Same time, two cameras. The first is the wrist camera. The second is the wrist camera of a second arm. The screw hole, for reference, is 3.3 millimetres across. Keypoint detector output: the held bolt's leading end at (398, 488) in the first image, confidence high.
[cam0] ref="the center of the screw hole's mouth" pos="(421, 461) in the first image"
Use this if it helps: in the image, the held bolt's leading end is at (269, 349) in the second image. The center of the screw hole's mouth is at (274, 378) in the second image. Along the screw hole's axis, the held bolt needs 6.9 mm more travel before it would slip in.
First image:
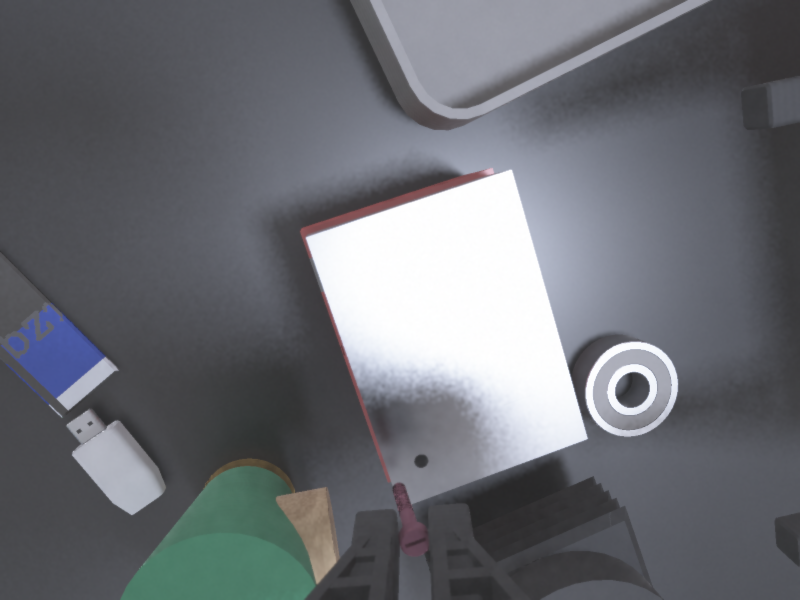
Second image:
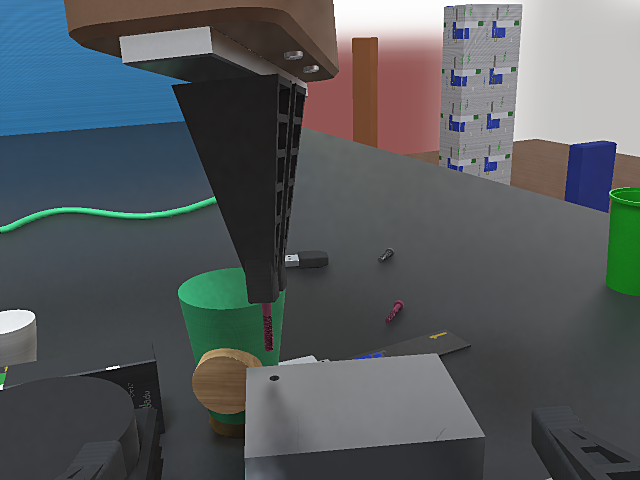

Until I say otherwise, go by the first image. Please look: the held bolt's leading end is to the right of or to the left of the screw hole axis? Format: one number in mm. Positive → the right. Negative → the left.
-7
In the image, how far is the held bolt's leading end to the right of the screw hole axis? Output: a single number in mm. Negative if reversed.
-7
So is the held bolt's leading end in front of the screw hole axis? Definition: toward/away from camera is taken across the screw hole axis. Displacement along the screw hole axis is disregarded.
no
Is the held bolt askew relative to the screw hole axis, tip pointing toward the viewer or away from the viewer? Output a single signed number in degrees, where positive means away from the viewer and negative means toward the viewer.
0.0
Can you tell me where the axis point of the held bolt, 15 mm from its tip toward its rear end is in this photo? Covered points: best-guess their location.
(408, 520)
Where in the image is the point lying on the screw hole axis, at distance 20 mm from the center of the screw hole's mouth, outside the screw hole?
(437, 498)
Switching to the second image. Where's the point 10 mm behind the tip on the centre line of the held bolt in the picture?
(267, 321)
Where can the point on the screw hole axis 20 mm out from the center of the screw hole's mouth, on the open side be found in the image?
(271, 322)
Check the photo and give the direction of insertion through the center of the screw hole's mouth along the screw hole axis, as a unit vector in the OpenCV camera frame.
[0.03, 0.95, 0.31]
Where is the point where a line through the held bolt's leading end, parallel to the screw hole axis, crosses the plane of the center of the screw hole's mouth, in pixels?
(270, 367)
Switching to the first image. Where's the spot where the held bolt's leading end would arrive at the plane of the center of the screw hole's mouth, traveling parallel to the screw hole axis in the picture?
(395, 475)
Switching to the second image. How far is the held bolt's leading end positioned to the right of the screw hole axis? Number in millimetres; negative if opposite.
-1
